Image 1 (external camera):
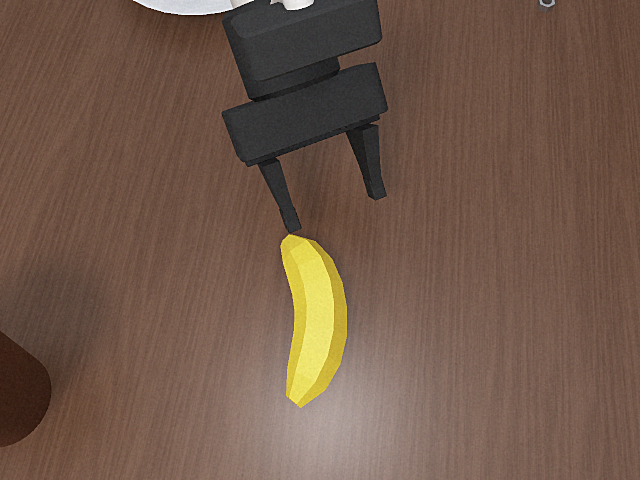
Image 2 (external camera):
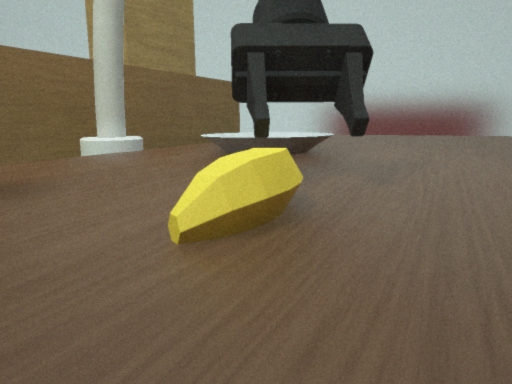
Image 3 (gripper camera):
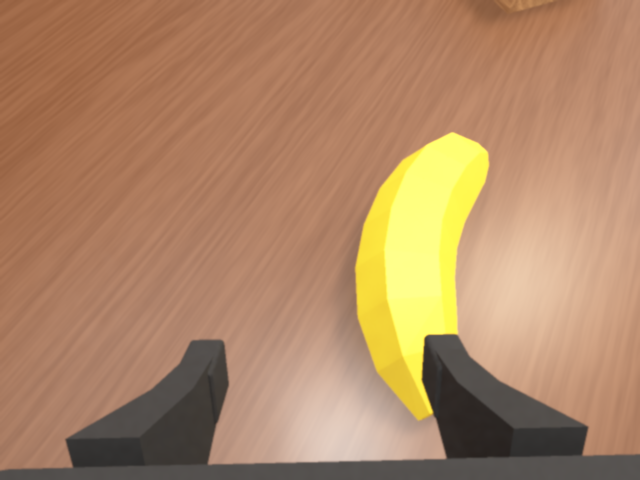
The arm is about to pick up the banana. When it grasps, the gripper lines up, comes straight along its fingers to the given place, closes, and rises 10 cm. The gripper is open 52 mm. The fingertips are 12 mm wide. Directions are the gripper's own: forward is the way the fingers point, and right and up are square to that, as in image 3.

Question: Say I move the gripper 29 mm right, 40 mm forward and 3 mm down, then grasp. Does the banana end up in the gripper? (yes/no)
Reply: yes
